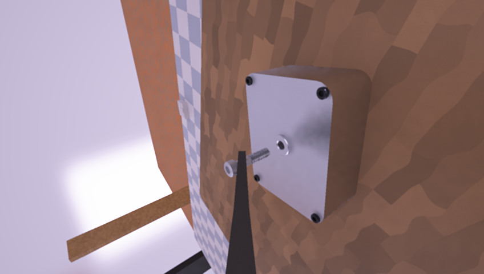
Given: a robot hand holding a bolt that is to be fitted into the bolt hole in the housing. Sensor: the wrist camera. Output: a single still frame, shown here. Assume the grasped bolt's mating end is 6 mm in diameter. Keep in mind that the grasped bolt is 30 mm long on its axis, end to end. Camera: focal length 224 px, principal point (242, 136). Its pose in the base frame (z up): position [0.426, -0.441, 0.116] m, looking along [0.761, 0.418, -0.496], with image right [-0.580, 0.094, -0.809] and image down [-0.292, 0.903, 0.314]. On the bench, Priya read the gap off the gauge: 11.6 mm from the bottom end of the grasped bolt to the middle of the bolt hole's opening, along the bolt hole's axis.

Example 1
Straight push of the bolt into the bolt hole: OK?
Yes. It's lined up and straight, so push it straight in.
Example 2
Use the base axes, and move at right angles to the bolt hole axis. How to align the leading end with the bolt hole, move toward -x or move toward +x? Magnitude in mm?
0.0 mm
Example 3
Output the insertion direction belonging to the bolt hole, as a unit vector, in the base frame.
[0.00, 0.00, -1.00]
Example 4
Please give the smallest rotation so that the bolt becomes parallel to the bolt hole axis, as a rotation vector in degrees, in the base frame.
[0, 0, 0]
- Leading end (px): (267, 151)
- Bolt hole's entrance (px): (280, 145)
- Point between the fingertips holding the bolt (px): (242, 161)
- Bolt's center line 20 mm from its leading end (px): (242, 163)
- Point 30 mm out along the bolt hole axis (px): (244, 162)
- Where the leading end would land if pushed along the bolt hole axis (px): (280, 145)
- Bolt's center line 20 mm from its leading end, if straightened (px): (242, 163)
